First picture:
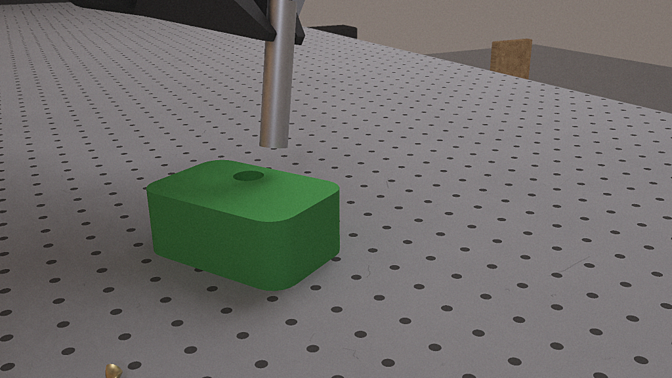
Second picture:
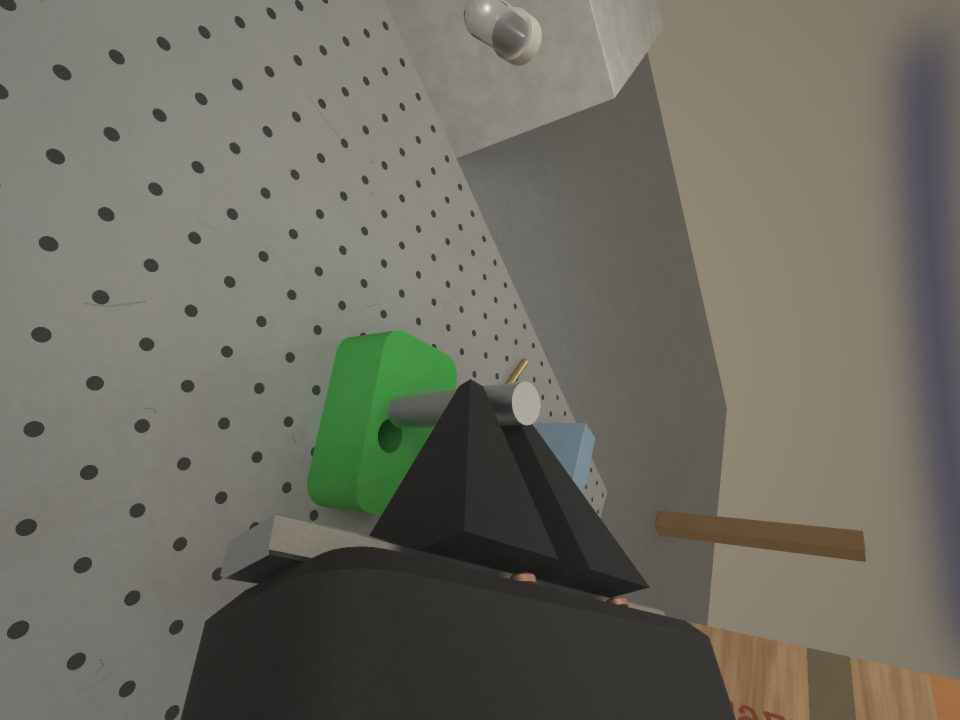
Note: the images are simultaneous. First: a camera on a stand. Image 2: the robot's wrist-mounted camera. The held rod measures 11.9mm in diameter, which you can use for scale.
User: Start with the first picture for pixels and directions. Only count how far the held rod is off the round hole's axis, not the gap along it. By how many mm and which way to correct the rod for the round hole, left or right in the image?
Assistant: 11 mm left
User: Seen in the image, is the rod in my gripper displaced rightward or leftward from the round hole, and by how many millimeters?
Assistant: Rightward, 11 mm
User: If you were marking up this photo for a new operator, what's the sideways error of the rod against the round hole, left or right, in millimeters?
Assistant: Right, 11 mm
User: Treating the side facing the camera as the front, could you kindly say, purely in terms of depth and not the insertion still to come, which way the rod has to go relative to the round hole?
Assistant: Toward the front
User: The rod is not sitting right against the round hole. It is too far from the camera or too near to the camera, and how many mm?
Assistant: Too far from the camera, by 2 mm.
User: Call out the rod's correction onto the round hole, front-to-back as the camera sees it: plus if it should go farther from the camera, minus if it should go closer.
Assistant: -2 mm
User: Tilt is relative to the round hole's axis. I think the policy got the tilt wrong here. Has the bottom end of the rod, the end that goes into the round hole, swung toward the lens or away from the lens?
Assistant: toward
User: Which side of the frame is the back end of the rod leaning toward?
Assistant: Right
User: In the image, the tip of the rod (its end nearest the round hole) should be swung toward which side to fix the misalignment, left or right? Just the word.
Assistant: right
